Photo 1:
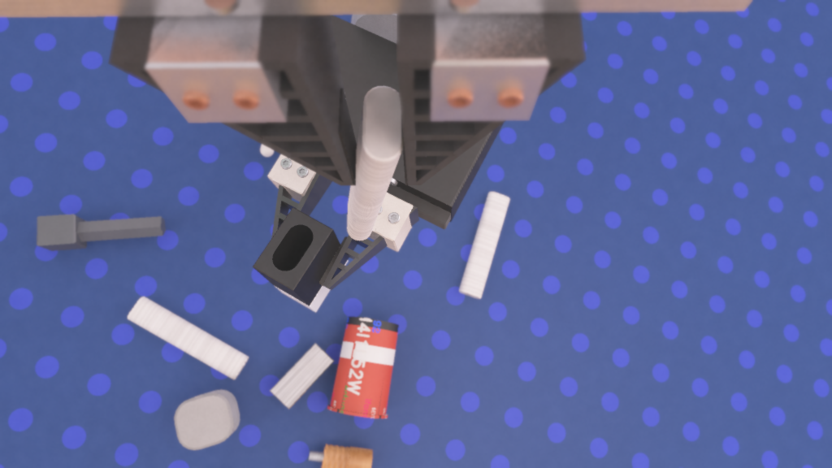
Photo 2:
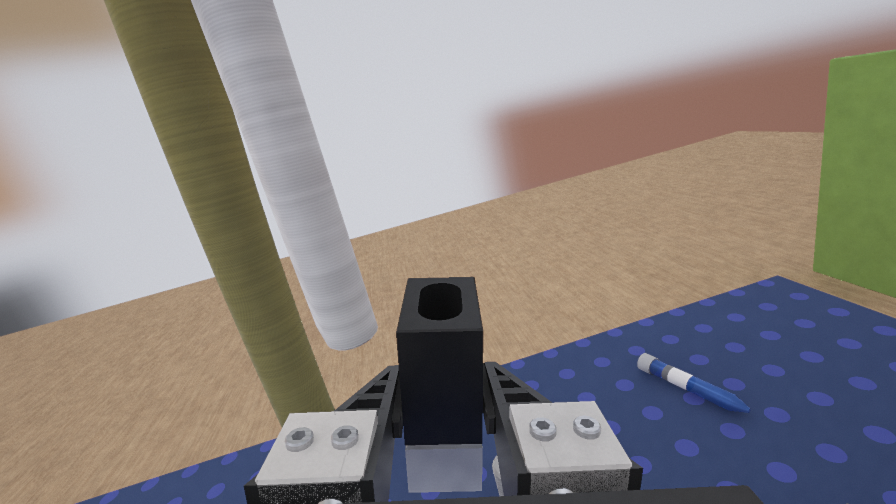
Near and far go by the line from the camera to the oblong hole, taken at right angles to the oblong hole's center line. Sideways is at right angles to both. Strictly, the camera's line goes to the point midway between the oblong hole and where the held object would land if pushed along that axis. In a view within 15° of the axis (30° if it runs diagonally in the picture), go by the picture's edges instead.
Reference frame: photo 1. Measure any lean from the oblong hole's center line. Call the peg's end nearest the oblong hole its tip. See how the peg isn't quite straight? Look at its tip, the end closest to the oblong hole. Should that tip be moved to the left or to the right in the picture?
Right
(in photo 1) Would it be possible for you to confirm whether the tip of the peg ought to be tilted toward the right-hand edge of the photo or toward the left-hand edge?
It ought to be tilted toward the right-hand edge.
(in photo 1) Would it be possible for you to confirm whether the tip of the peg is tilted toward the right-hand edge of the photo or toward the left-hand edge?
It is tilted toward the left-hand edge.
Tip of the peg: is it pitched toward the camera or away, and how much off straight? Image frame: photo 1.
Away, 9°
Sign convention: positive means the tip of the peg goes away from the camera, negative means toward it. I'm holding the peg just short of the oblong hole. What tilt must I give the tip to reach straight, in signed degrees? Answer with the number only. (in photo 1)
-9
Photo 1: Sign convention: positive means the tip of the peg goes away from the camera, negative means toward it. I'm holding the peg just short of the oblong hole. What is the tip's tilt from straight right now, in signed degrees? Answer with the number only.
9
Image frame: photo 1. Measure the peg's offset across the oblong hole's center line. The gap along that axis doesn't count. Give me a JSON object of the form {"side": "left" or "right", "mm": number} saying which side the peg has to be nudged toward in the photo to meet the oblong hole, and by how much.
{"side": "left", "mm": 27}
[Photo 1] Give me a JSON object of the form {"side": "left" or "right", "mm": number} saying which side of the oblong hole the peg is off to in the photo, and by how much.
{"side": "right", "mm": 27}
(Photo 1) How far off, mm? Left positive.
-27 mm
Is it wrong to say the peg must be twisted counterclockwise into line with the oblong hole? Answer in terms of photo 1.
Yes
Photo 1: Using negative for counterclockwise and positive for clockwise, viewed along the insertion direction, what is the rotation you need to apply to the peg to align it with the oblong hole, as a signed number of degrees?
+30°
